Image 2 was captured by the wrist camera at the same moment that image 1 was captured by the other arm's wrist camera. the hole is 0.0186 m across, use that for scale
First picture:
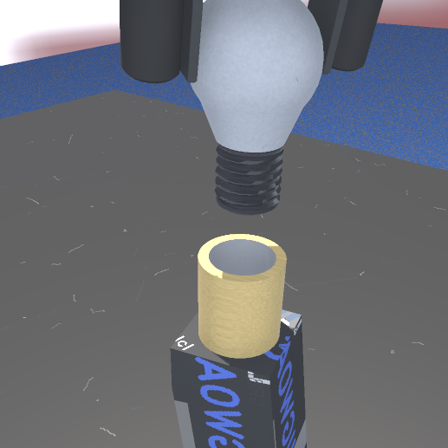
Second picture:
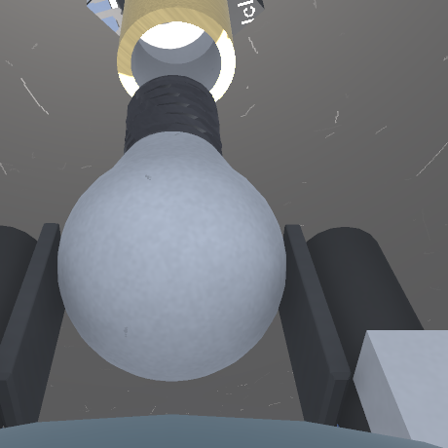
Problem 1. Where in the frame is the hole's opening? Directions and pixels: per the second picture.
(176, 65)

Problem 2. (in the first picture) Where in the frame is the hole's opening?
(242, 256)

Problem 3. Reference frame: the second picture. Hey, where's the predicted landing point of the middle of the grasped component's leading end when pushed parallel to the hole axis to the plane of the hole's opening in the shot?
(173, 65)

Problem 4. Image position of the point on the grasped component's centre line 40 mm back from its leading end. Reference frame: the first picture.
(255, 40)

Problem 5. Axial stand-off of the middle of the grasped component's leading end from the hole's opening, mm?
17 mm

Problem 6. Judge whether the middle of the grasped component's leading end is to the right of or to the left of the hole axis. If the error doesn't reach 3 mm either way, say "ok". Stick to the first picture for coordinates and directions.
ok

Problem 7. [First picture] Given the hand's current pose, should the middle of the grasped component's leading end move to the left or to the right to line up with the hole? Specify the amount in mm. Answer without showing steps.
Left, 1 mm

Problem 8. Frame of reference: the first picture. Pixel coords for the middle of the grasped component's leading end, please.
(247, 201)

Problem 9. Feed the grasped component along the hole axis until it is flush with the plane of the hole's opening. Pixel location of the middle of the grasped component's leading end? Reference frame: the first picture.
(244, 256)

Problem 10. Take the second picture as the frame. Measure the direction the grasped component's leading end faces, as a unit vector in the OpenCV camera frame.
[-0.01, -0.74, 0.67]

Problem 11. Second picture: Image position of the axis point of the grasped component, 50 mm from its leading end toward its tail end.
(172, 351)

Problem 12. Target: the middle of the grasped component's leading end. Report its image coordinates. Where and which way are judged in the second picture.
(172, 113)
